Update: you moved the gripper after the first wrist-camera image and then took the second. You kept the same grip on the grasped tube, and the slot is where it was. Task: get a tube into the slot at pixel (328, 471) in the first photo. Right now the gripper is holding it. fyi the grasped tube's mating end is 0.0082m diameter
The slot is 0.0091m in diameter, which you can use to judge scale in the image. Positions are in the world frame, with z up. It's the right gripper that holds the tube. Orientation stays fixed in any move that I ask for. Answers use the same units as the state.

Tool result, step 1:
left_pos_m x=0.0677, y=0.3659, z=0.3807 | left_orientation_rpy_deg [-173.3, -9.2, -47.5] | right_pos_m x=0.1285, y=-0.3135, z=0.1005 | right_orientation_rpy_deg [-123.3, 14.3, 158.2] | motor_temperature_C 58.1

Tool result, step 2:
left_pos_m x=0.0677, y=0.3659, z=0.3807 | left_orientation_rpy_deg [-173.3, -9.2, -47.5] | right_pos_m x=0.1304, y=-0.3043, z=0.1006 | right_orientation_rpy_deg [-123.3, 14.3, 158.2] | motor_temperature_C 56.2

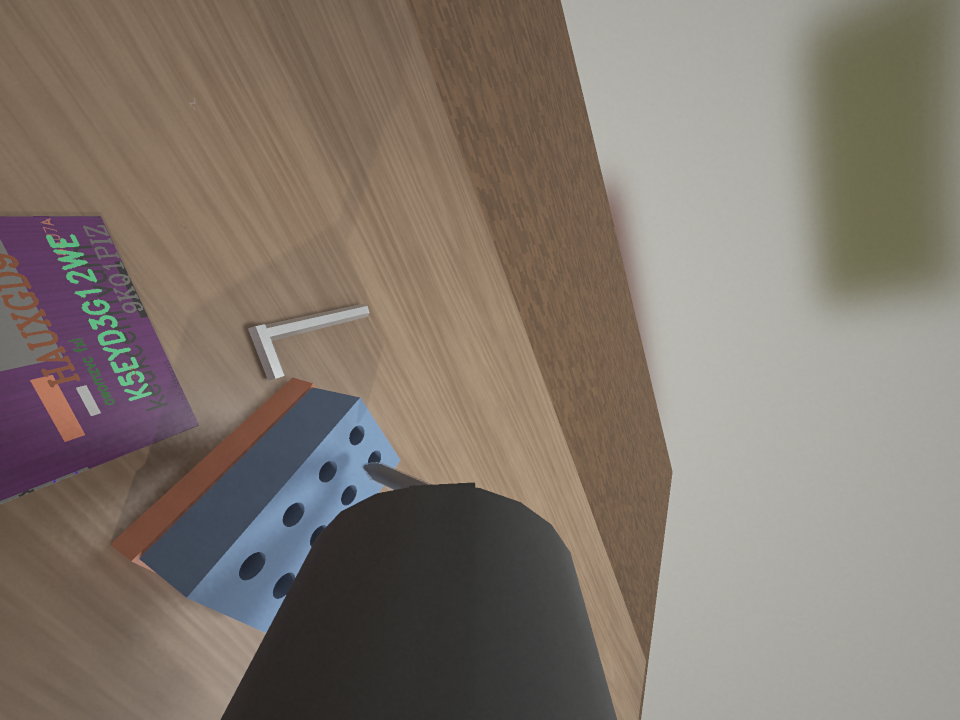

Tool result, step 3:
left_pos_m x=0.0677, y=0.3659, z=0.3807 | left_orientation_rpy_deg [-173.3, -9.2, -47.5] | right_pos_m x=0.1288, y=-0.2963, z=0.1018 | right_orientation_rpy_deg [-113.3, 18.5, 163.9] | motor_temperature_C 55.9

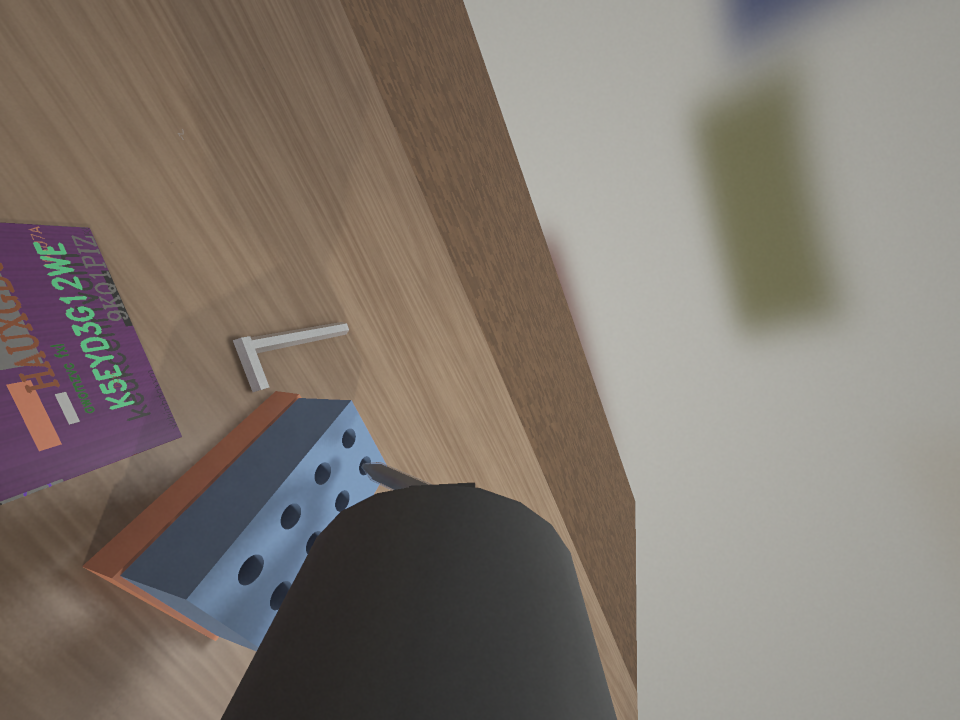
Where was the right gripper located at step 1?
x=0.1285, y=-0.3135, z=0.1005

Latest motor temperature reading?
55.9 C

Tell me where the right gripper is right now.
x=0.1288, y=-0.2963, z=0.1018
